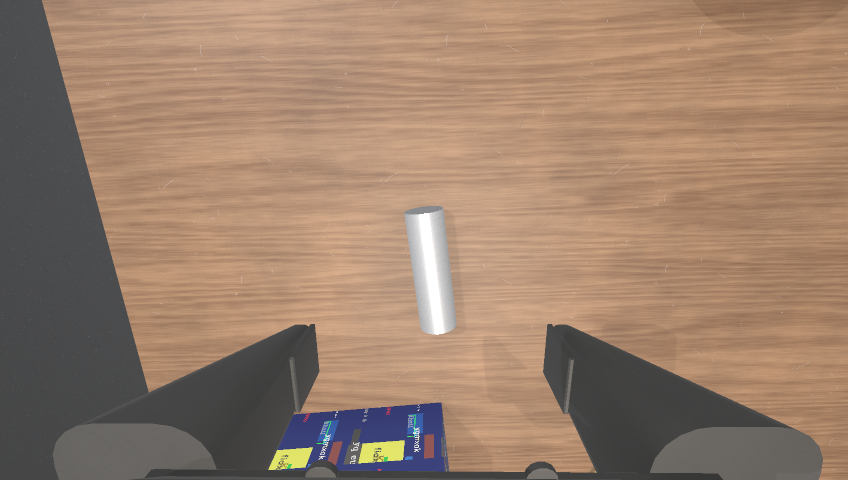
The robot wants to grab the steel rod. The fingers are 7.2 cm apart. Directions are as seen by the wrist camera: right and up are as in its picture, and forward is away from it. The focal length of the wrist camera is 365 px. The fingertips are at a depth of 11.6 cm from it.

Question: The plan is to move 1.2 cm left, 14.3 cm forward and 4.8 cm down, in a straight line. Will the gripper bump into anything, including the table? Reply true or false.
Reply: false

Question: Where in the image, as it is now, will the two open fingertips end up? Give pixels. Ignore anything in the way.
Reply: [358, 355] and [460, 355]

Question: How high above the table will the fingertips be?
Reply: 3.5 cm

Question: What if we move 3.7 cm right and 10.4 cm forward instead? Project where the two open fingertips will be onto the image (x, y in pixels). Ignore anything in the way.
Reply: [429, 296] and [549, 296]

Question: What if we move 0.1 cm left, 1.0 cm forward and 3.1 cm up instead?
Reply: [323, 249] and [532, 248]
